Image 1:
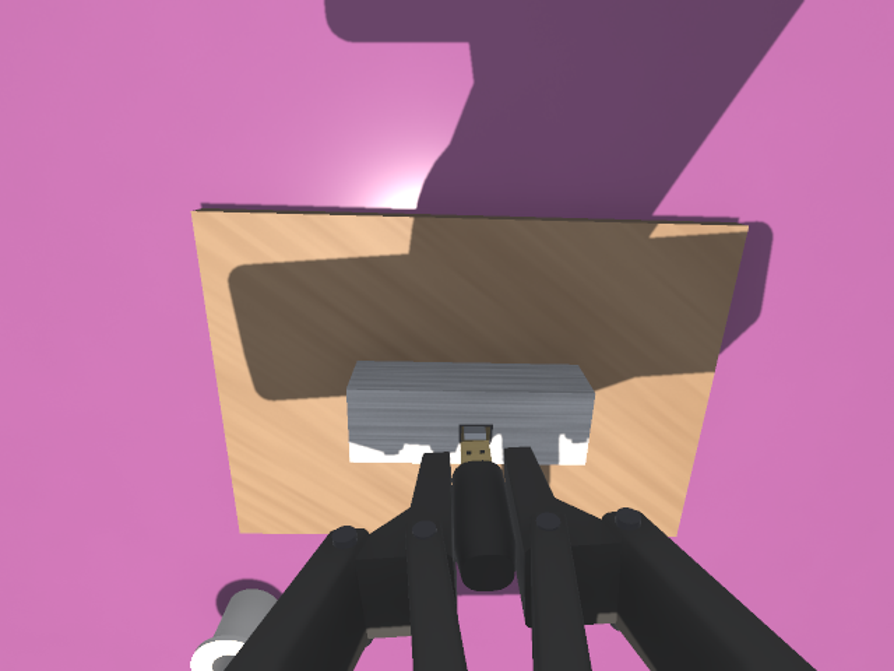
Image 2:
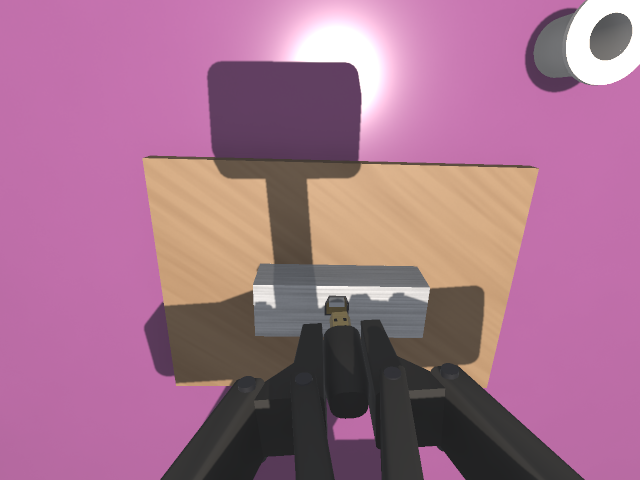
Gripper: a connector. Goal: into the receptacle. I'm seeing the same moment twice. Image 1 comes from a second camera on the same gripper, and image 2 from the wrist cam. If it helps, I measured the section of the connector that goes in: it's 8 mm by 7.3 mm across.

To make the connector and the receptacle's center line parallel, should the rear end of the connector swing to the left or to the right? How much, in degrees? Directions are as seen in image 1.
0.0°
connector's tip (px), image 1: [474, 452]
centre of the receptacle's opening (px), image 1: [475, 437]
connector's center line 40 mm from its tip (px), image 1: [486, 560]
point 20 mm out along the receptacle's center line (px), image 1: [480, 479]
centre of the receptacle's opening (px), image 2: [336, 305]
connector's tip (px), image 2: [339, 319]
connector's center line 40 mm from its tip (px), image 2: [348, 396]
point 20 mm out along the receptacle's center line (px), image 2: [339, 334]
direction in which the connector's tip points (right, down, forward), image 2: [-0.02, -0.36, 0.93]
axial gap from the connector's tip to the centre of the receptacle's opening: 9 mm
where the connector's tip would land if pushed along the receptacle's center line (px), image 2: [338, 307]
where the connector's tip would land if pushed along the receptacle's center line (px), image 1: [473, 435]
